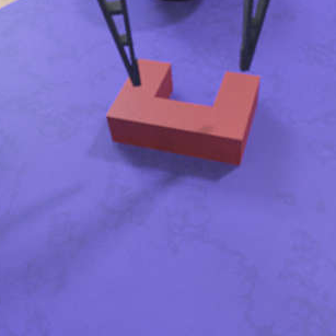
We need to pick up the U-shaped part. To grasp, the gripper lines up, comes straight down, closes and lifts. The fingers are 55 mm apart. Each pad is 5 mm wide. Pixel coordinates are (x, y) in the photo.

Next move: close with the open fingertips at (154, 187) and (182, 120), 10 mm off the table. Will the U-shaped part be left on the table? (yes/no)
yes
